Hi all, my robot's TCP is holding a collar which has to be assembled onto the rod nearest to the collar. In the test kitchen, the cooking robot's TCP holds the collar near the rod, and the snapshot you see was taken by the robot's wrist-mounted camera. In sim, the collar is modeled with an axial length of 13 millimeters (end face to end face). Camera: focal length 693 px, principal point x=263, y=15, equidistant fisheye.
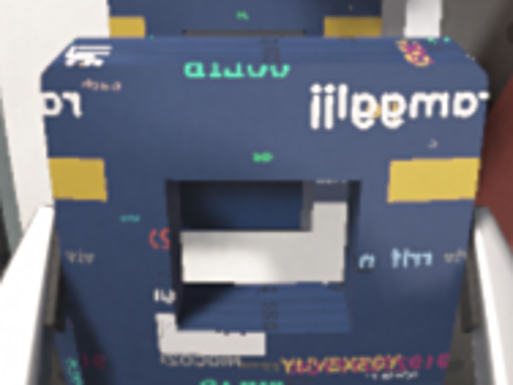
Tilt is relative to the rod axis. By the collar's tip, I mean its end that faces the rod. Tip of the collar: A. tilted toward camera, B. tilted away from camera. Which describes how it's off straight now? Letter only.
B
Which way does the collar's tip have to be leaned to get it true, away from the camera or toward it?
Toward
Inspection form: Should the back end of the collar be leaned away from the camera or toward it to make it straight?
The back end should be leaned 2° away from the camera.
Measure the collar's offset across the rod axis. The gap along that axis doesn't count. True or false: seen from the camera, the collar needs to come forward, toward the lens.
True
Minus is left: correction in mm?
-4 mm
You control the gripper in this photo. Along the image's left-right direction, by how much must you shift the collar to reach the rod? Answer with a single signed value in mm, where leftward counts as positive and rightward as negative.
+4 mm
